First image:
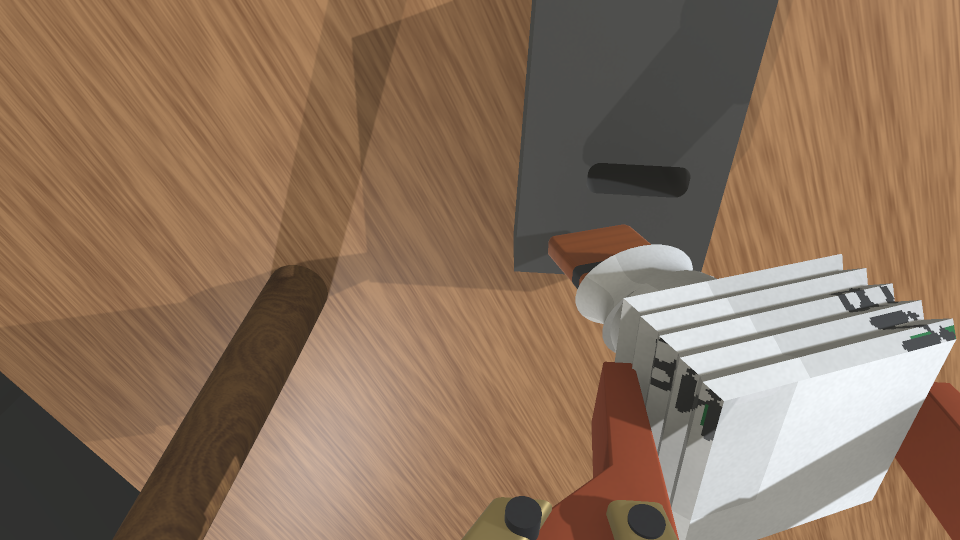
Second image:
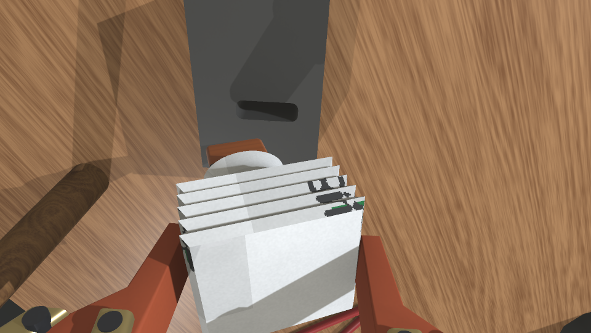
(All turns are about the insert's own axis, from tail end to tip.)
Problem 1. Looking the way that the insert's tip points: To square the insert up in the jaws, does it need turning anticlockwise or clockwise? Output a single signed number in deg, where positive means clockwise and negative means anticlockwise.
3.2
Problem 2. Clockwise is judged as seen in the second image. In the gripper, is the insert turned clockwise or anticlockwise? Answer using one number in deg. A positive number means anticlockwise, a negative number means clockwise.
3.2
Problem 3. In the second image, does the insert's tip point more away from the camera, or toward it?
away
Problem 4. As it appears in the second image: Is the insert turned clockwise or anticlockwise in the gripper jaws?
anticlockwise
